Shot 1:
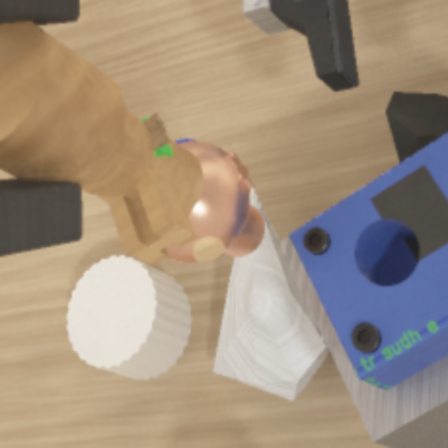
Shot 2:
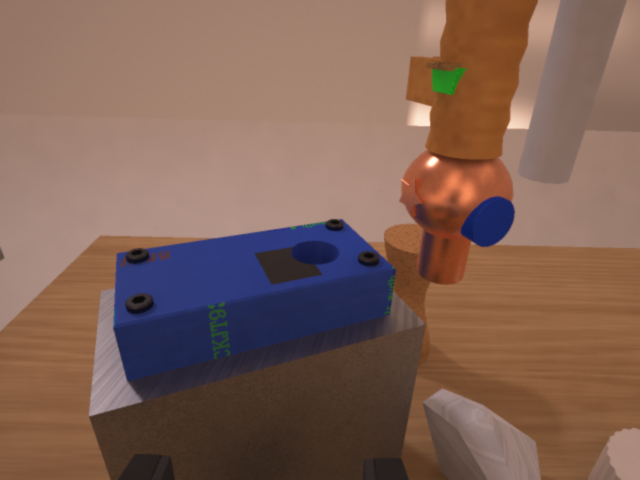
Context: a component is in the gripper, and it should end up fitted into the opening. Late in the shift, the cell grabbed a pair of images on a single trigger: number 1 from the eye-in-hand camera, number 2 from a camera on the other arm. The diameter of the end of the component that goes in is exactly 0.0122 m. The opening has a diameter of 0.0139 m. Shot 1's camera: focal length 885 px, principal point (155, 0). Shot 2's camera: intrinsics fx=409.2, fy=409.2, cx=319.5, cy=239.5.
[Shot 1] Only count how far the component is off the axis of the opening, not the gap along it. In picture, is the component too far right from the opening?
No
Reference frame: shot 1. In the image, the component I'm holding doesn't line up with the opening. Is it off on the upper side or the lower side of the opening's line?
upper
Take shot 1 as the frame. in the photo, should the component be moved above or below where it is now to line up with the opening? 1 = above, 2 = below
2
